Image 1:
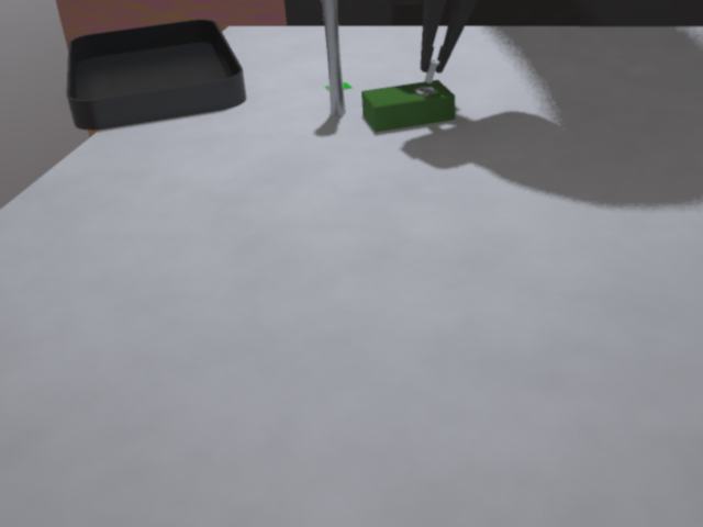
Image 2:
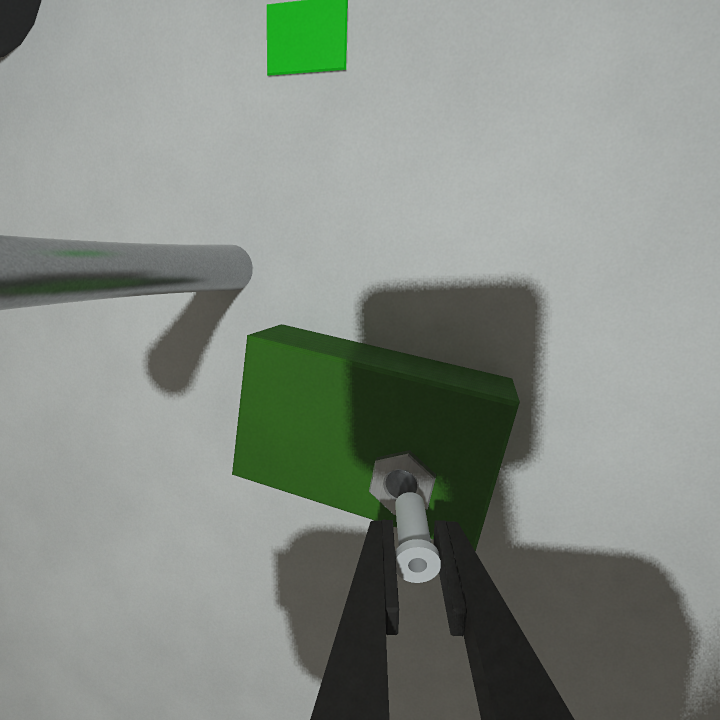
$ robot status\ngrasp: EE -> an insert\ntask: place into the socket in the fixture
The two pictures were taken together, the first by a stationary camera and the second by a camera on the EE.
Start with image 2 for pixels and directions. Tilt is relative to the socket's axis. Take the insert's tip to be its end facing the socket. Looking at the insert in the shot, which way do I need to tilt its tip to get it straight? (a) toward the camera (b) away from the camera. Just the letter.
b

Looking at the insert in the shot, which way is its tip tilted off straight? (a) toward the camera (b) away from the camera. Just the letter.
a

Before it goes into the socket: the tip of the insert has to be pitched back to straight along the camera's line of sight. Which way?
Away from the lens

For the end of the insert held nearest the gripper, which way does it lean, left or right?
right

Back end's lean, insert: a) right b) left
a

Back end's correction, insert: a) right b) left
b

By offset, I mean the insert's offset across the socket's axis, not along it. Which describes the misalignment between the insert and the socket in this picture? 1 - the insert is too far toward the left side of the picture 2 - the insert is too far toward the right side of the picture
2

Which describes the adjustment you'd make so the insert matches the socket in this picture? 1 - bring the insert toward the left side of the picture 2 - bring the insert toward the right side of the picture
1

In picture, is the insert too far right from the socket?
Yes
